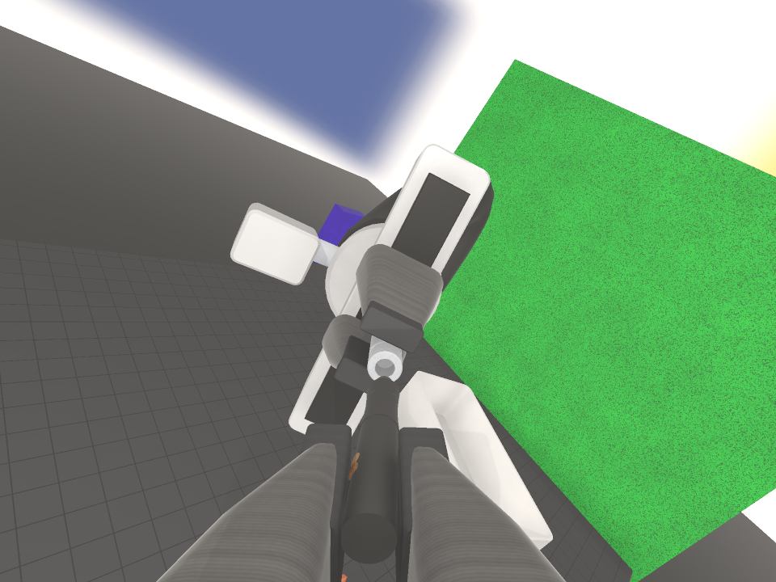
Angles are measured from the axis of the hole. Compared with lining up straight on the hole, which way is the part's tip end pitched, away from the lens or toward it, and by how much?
Away from the lens, 4°

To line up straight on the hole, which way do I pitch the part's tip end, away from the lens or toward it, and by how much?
Toward the lens, 4°

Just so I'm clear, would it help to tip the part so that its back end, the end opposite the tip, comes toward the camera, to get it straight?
No

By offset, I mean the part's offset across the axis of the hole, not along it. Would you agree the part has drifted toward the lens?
No
